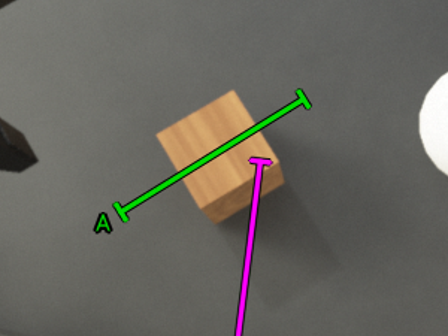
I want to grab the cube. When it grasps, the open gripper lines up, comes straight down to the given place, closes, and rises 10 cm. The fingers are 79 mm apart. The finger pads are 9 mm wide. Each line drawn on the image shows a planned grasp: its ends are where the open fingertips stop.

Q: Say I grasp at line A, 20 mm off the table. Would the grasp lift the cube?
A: Yes
